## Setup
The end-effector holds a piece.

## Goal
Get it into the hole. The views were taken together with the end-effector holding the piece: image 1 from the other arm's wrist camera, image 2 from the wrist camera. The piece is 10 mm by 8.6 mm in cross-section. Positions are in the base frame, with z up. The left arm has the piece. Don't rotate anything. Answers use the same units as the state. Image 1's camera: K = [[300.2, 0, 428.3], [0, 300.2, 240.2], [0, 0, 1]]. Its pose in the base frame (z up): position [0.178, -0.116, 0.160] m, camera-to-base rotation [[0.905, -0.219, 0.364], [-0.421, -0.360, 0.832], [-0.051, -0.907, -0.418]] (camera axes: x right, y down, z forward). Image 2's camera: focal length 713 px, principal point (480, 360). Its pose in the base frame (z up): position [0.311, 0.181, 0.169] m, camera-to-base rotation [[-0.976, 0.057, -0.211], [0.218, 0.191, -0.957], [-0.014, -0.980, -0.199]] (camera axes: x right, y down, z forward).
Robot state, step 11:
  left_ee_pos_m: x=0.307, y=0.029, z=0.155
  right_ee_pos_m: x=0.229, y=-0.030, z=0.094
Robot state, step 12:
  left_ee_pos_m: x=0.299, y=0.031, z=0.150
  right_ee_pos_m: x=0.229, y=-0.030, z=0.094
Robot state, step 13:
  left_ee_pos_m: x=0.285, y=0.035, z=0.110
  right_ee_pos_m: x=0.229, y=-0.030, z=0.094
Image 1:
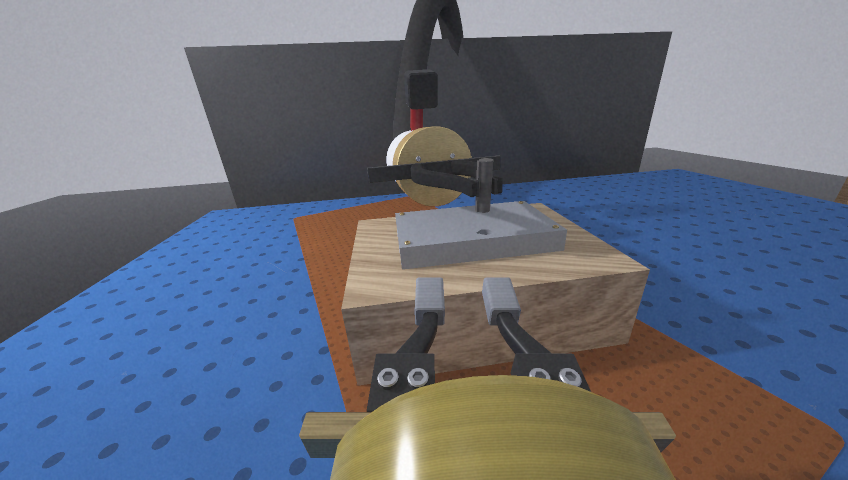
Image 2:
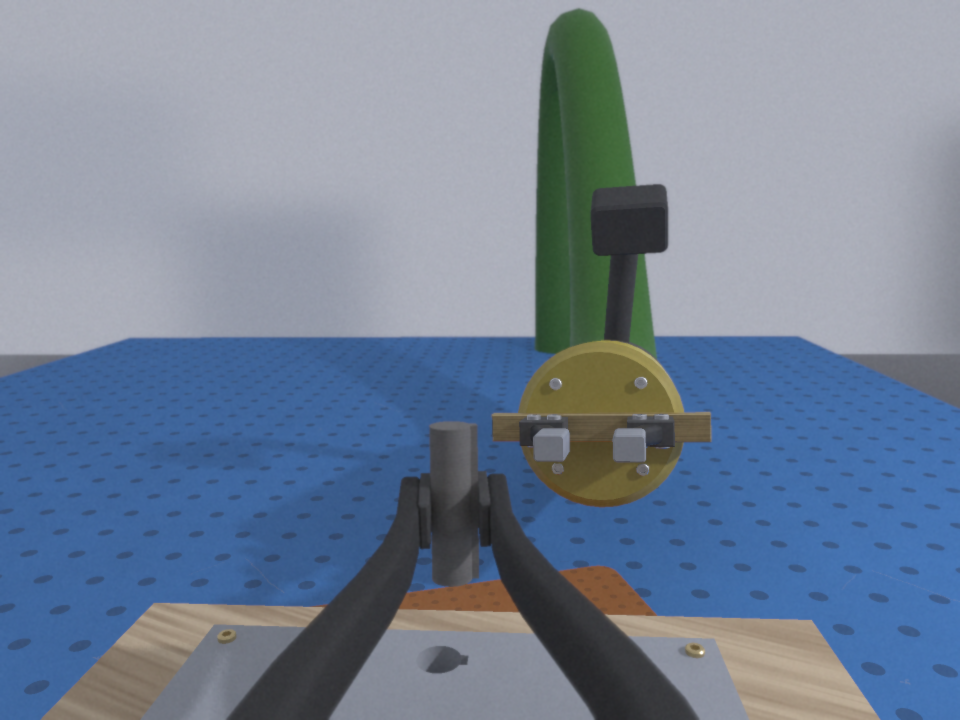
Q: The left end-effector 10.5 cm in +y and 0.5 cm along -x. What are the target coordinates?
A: x=0.280, y=0.140, z=0.110
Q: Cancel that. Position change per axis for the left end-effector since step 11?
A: x=-0.022, y=0.006, z=-0.045
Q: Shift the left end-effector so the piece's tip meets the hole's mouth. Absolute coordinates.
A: x=0.289, y=0.037, z=0.093
